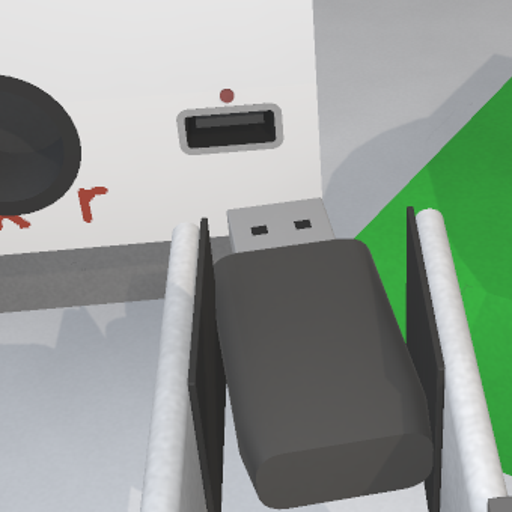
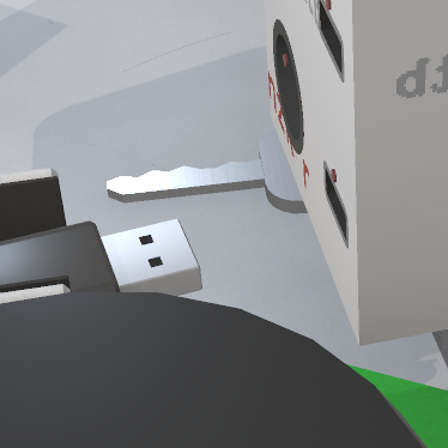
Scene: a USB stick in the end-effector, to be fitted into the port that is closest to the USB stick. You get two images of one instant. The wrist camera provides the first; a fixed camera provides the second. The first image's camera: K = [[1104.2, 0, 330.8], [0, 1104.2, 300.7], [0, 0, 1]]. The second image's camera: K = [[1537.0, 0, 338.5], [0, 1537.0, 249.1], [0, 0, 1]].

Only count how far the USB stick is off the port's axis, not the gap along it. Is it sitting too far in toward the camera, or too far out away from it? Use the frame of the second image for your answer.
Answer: Too far in toward the camera
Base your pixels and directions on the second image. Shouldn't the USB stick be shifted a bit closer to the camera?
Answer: No
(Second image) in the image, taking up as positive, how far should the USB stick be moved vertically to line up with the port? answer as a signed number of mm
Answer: +3.4 mm
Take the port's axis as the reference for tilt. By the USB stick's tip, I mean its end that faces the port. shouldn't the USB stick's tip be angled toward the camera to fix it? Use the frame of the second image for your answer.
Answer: yes
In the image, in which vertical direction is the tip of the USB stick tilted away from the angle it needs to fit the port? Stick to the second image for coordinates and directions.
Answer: Up
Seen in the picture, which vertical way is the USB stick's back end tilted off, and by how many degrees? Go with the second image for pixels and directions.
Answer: Down, 4°
